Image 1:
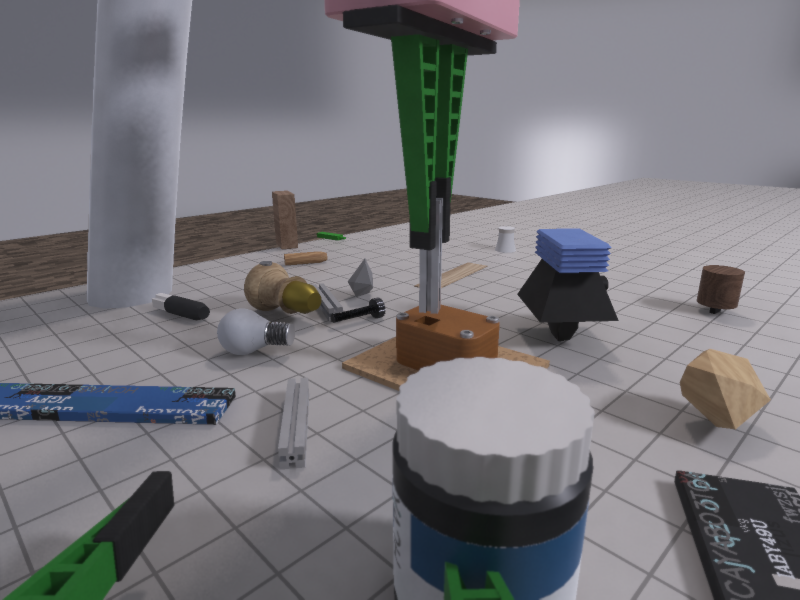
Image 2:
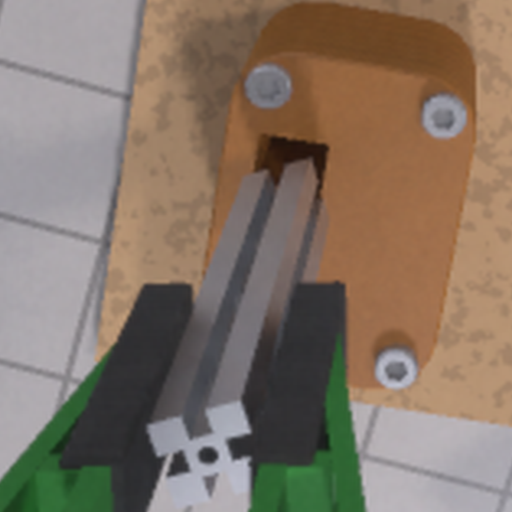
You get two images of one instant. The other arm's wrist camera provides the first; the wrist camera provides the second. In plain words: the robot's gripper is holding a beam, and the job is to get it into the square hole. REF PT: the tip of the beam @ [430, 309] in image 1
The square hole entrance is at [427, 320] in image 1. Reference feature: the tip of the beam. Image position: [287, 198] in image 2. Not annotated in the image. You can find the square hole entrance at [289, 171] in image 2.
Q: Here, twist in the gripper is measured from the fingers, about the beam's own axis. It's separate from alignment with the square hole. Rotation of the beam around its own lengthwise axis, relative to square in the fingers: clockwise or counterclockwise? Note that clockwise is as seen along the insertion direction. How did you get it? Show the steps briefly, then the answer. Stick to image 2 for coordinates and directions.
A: Across its leading end, its midline runs from [254, 206] to [320, 189]
Square in the fingers, that would run from [252, 198] to [321, 197]
So it's rolled about 15° counterclockwise
Answer: counterclockwise

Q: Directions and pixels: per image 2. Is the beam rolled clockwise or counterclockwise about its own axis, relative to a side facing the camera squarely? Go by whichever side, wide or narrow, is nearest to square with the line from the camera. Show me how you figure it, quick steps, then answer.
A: Across its leading end, its midline runs from [254, 206] to [320, 189]
Square to the camera, that would run from [254, 188] to [320, 207]
So it's rolled about 33° counterclockwise
Answer: counterclockwise

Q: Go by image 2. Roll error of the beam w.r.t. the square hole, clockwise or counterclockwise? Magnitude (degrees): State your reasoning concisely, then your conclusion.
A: Across its leading end, its midline runs from [254, 206] to [320, 189]
Matched to the square hole, that would run from [253, 192] to [321, 203]
So it's rolled about 26° counterclockwise
Answer: counterclockwise, 26 deg

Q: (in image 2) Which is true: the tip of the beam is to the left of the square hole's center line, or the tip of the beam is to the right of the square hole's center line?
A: right

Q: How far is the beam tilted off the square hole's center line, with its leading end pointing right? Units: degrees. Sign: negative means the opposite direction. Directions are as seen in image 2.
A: 0

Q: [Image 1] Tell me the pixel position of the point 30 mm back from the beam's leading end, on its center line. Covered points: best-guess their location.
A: [430, 255]

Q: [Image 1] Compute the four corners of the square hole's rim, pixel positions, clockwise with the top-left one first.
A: [413, 321], [425, 315], [440, 319], [429, 325]

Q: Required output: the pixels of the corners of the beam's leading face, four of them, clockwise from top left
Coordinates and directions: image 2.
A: [244, 175], [310, 158], [330, 220], [264, 237]

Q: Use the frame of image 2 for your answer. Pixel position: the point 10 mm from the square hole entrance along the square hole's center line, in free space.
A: [279, 201]

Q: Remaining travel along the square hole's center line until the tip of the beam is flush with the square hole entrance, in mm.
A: 6.2 mm

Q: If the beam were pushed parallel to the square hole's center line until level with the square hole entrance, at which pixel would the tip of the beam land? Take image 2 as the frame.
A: [293, 179]

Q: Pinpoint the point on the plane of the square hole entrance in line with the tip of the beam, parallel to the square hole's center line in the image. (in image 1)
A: [429, 320]
